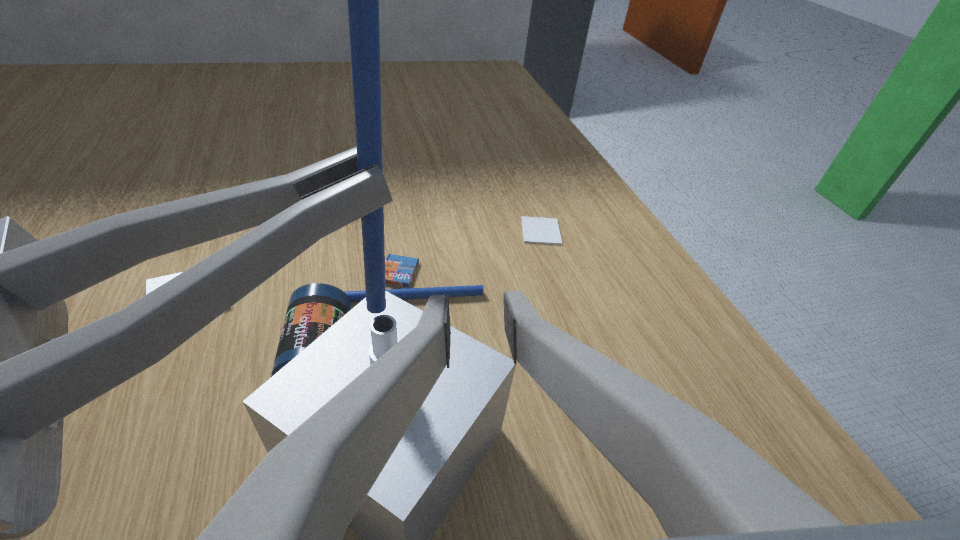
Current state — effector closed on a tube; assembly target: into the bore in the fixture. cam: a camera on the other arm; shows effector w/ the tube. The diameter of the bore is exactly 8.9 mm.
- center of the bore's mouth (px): (383, 324)
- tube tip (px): (376, 306)
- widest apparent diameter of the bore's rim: 20 px
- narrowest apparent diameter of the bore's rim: 15 px
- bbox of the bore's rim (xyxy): [373, 316, 393, 332]
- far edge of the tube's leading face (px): (375, 300)
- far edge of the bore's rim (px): (382, 316)
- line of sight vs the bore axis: 41°
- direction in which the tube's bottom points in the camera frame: [-0.11, 0.74, 0.66]
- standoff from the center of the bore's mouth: 0.3 mm
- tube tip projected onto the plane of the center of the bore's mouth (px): (376, 307)
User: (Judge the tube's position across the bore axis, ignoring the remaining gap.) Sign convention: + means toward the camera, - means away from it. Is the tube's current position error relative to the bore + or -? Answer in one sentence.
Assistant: The error is -.
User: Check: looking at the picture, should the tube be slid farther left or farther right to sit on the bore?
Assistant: Farther right
